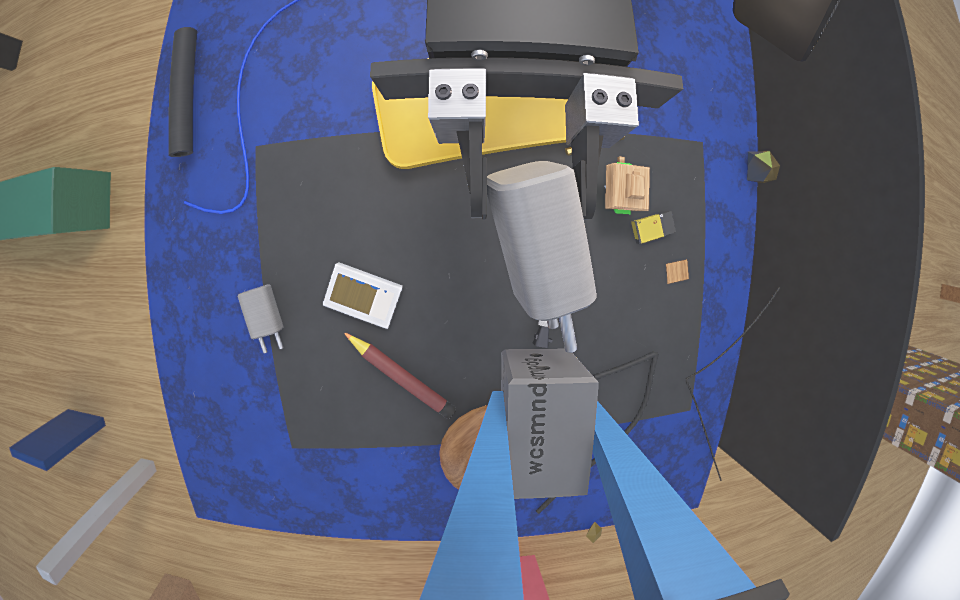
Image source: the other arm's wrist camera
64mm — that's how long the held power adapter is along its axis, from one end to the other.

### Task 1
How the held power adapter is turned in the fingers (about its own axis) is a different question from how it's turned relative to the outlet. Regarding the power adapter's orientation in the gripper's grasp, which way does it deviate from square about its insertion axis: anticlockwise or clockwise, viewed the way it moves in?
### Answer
Anticlockwise
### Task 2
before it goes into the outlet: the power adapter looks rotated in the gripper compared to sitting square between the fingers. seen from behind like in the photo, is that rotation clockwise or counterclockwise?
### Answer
counterclockwise
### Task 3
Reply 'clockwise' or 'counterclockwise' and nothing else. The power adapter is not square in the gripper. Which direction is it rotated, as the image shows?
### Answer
counterclockwise
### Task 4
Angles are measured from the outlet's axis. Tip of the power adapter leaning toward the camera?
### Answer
No
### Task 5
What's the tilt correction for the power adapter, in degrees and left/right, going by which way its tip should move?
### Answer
12° left
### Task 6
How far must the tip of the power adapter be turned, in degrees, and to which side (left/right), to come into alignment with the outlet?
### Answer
12 degrees, left
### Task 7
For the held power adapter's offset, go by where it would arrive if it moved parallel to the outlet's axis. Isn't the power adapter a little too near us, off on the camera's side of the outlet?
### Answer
Yes
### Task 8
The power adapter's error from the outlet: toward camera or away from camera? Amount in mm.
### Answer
Toward camera, 3.8 mm.
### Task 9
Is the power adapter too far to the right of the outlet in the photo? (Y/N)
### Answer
Y
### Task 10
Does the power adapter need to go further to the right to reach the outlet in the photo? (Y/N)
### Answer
N
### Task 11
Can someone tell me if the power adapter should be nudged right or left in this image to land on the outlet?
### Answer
It should be nudged left.
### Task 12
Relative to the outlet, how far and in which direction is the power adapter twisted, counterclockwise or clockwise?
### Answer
It's twisted 8° counterclockwise.
